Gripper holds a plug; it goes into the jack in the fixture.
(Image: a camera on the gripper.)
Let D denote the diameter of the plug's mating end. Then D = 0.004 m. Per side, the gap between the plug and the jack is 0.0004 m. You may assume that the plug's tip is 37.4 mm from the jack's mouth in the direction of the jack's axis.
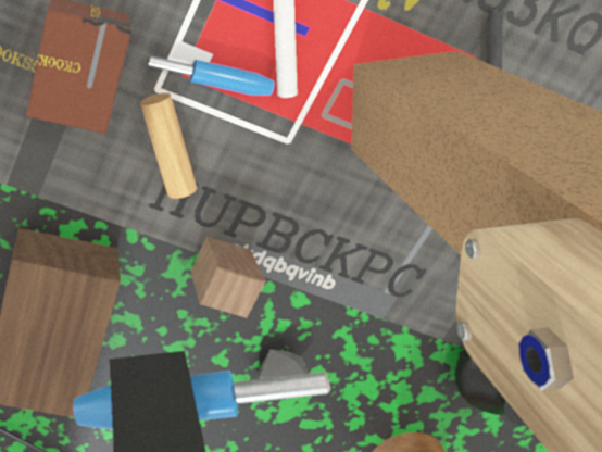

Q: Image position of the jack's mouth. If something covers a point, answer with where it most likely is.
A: [533, 360]

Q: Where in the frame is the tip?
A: [328, 382]

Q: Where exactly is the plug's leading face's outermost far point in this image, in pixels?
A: [328, 382]

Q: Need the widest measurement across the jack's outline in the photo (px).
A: 28

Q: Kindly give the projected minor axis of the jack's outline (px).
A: 14

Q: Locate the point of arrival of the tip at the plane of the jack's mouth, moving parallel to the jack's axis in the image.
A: [531, 360]

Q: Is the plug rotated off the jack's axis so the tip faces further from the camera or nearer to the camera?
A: Nearer

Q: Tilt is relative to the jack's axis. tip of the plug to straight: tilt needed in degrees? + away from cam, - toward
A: +13°

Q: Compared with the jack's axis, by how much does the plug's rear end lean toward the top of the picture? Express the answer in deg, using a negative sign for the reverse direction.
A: 0

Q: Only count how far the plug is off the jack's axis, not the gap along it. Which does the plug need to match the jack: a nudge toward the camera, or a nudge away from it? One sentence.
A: It needs a nudge toward the camera.

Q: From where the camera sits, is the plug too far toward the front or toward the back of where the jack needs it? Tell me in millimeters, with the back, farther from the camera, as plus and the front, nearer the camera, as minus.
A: +0.7 mm
